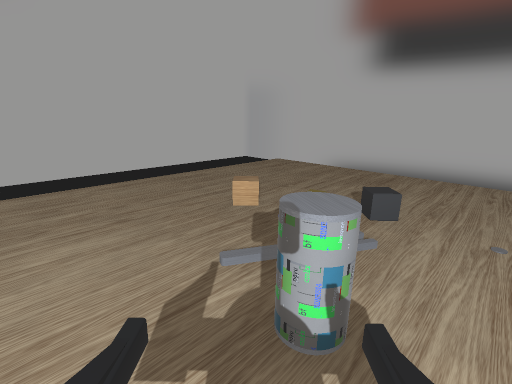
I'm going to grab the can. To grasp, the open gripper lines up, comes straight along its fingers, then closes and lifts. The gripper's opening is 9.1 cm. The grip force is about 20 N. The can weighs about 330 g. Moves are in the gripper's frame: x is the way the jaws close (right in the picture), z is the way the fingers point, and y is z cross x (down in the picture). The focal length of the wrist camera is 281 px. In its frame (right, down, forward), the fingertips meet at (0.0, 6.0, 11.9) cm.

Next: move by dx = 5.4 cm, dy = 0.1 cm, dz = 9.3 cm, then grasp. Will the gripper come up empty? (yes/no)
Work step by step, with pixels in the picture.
Open fingertips: (268, 240) and (391, 243)
Their height above the table: 10.0 cm
Way in: clear.
The fingers overlap it by 0.3 cm from their tips.
They meet a corner or a slope.
That's too steep for friction to hold.
Answer: yes

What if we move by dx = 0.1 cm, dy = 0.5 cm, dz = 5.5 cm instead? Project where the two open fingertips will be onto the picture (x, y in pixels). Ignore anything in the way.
(184, 271) and (332, 275)

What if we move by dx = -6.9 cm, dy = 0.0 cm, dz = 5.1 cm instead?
(65, 264) and (216, 268)
